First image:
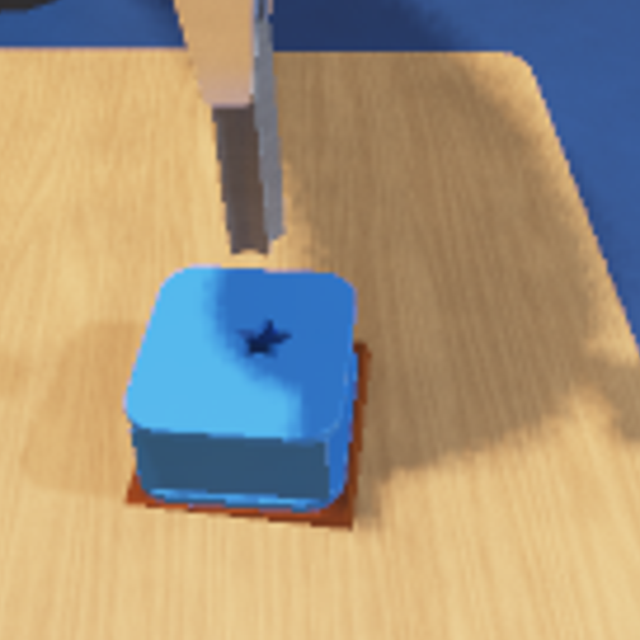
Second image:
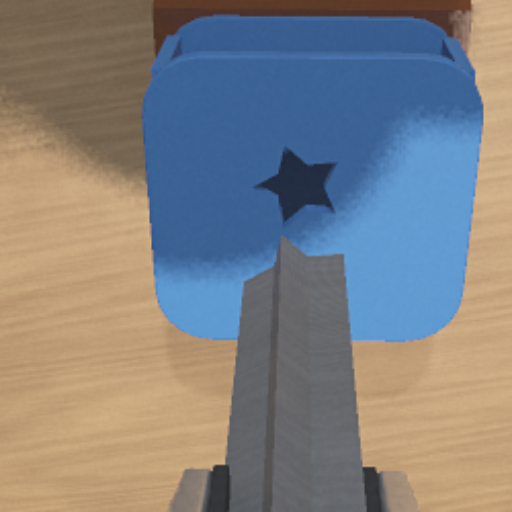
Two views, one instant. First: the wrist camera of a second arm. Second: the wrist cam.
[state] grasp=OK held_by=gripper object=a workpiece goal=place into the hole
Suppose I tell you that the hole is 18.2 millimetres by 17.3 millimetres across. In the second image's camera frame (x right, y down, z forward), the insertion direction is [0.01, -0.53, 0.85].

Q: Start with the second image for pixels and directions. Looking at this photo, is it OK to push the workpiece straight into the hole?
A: Yes. It's lined up and straight, so guide it straight in.
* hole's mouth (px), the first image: (263, 339)
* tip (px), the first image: (254, 238)
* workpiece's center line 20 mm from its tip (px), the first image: (248, 183)
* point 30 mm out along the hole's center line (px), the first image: (257, 266)
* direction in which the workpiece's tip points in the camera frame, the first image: [0.02, 0.81, 0.58]
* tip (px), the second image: (298, 282)
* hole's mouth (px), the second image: (298, 188)
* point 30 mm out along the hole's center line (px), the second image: (298, 253)
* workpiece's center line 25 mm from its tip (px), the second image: (298, 364)
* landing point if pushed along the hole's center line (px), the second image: (298, 188)
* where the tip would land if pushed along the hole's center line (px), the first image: (262, 339)
